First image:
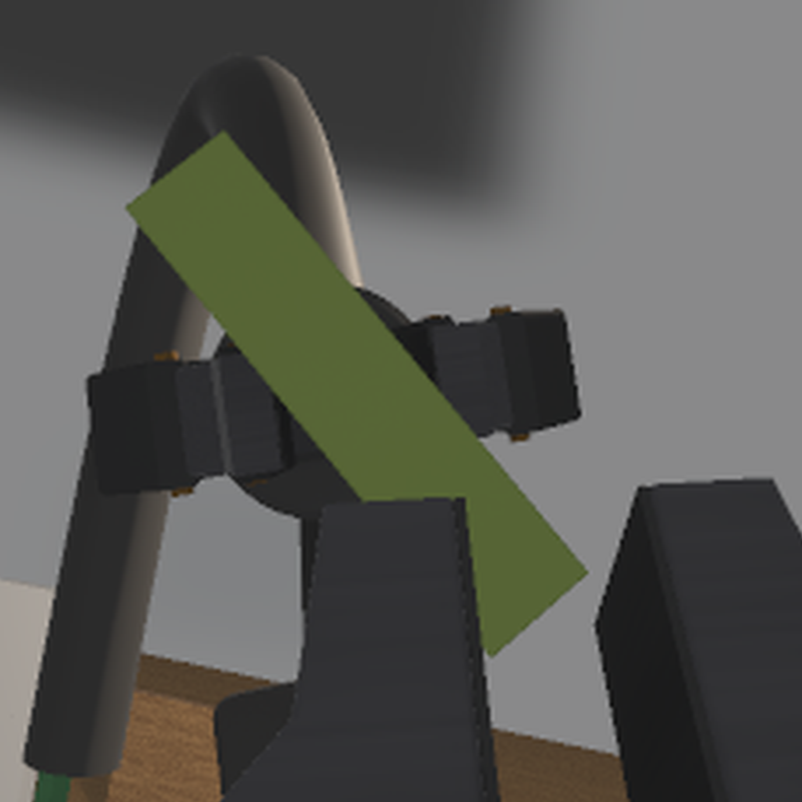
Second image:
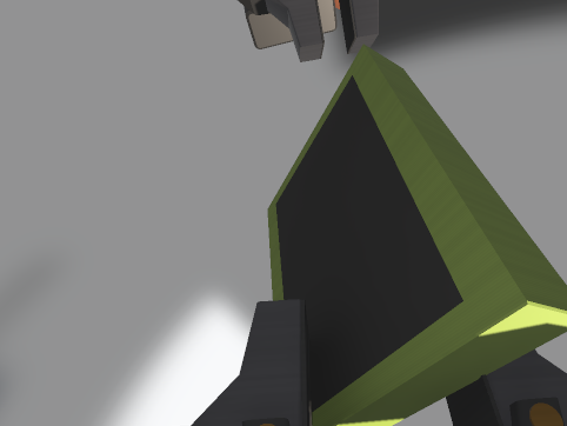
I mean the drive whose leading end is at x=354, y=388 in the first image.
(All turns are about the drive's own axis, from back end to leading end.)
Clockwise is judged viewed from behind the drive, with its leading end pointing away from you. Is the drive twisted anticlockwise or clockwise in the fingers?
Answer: clockwise

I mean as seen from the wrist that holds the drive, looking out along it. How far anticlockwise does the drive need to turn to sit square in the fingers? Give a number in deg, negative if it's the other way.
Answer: 31

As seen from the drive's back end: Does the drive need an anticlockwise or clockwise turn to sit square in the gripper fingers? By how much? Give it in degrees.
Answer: 31° anticlockwise
